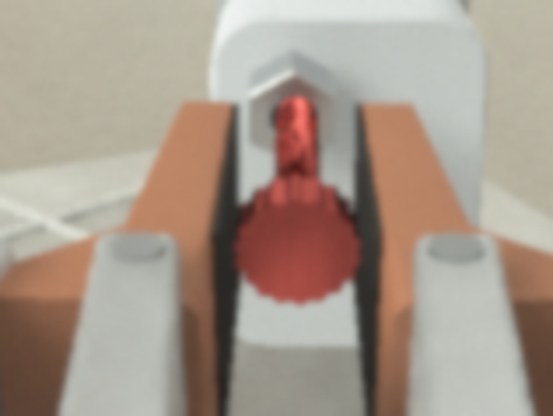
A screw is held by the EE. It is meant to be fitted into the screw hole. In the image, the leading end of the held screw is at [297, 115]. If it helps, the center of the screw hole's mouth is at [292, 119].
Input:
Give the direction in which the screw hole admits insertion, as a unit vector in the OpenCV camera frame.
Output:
[0.00, -0.27, 0.96]

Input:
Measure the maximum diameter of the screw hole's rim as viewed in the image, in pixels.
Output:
44 px

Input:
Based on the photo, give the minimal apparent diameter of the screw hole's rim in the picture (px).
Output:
41 px

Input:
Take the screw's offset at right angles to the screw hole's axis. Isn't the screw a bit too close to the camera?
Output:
Yes

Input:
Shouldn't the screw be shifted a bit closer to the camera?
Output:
No

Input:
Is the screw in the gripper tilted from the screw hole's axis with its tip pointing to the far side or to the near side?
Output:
Near side

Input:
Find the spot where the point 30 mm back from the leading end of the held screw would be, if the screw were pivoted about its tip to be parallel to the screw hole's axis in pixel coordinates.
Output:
[297, 202]

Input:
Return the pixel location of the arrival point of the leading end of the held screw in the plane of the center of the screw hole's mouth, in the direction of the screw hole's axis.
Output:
[297, 105]

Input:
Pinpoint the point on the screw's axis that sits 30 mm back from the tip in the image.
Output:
[297, 225]

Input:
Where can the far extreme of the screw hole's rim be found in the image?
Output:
[291, 140]

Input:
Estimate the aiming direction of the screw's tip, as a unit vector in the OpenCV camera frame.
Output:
[0.00, -0.36, 0.93]

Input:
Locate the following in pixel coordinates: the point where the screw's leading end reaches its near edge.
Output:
[297, 96]
